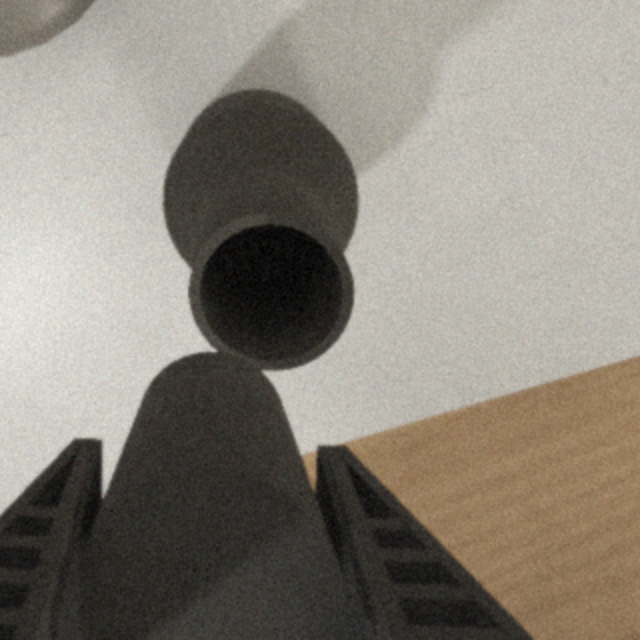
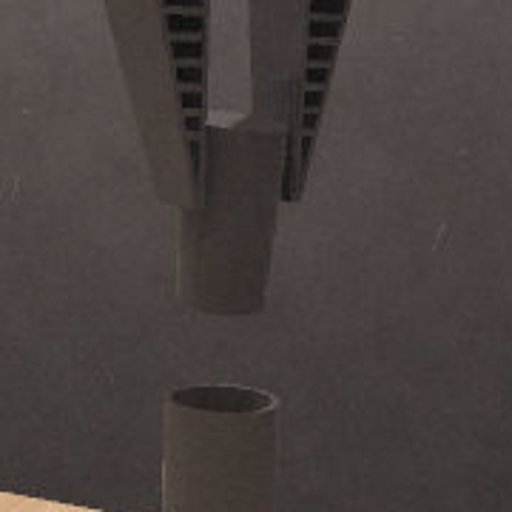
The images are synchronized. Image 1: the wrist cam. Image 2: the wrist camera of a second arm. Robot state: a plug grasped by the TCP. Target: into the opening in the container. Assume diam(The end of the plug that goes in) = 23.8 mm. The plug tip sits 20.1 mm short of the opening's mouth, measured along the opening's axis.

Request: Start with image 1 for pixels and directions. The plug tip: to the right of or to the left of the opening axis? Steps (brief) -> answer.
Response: Tip at (211, 424), opening at (270, 293)
Gap along the axis ≈ 20.1 mm
Pushed straight in, it lands at (215, 367)
Its miss has a component of 55.4 px to the left
Scale that way ≈ 5.82 px/mm
Offset = 55.4 / 5.82 = 9.5 mm
Final answer: left
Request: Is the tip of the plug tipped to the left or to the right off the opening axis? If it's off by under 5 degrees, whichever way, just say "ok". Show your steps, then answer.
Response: Tip at (211, 424)
30 mm back along its center line: (210, 528)
If it were straight, that would be at (201, 556)
The difference has a component of 8.8 px to the right
At about 9.07 px/mm, that's 8.8 / 9.07 = 1.0 mm
Its back end leans asin(1.0 / 30) = 2° that way, so its tip points to the left
Final answer: ok
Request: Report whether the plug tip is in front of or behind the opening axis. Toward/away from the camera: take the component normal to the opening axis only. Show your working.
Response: Image 1: tip at (211, 424), opening at (270, 293)
Image 2: tip at (220, 302), opening at (222, 398)
Let g be the gap along the axis, d the offset away from image 1's camera, and s the offset to the right in image 1
s ≈ -9.5 mm
In image 1 it looks 18.2 mm out along the axis: 0.32 g + 0.94 d + 0.11 s = 18.2
In image 2 it looks 23.7 mm out along the axis: 0.97 g + 0.2 d - 0.16 s = 23.7
Solving: g = 20.1 mm, d = 13.6 mm
Final answer: behind
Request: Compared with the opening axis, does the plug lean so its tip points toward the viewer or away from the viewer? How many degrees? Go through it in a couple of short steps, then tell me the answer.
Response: Tip at (211, 424)
30 mm back along its center line: (210, 528)
If it were straight, that would be at (201, 556)
The difference has a component of 27.3 px toward the viewer
At about 8.23 px/mm, that's 27.3 / 8.23 = 3.3 mm
Its back end leans asin(3.3 / 30) = 6° that way, so its tip points away from the viewer
Final answer: 6 degrees away
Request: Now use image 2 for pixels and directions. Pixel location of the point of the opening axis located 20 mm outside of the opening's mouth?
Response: (225, 315)
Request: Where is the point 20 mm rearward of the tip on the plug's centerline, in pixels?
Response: (227, 220)
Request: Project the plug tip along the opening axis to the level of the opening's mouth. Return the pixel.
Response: (218, 381)
